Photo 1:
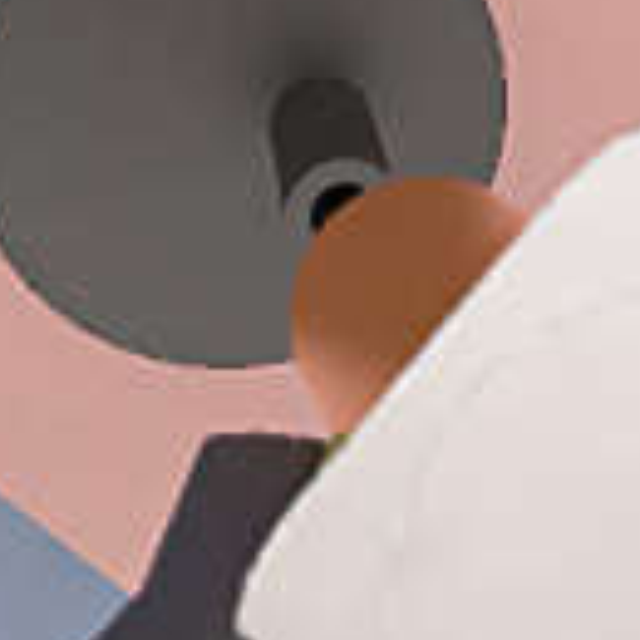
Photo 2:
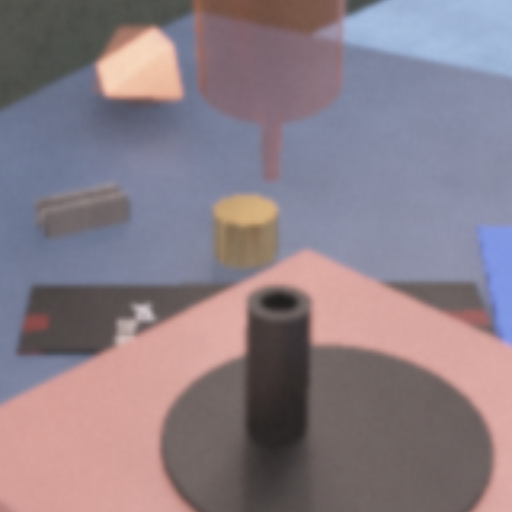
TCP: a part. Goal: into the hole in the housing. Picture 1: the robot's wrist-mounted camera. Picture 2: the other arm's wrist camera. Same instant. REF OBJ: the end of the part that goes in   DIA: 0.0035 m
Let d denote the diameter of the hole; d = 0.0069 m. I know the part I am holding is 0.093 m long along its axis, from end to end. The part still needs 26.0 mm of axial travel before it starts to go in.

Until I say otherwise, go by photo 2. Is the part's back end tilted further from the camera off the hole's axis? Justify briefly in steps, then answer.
If it were straight, the part would be seen about 64° from end-on
It's seen about 49° from end-on
Its back end leans 64 - 49 = 15° nearer to the camera, so its tip points further from the camera
So: No

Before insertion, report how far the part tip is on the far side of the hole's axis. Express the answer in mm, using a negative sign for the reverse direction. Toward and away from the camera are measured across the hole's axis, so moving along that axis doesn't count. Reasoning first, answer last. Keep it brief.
Photo 2: tip at [271, 176], hole at [279, 301]
Photo 1: tip at [392, 278], hole at [343, 215]
Let g be the gap along the axis, d the offset away from photo 2's camera, and s the offset to the right in photo 2
s ≈ -1.8 mm
In photo 2 it looks 19.9 mm out along the axis: 0.85 g + 0.52 d = 19.9
In photo 1 it looks 6.3 mm out along the axis: 0.38 g + 0.9 d - 0.22 s = 6.3
Solving: g = 26.2 mm, d = -4.5 mm
So: -4.5
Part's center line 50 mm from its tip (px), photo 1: [501, 394]
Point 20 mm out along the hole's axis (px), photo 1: [365, 298]
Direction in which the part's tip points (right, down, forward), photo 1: [-0.16, 0.07, 0.98]
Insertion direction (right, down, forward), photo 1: [-0.14, -0.18, 0.97]
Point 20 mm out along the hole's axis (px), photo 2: [281, 198]
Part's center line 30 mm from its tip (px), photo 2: [269, 18]
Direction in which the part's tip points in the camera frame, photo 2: [0.02, 0.73, 0.68]
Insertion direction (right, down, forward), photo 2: [-0.01, 0.88, 0.47]
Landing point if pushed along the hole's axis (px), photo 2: [268, 315]
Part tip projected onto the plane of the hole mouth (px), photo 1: [362, 172]
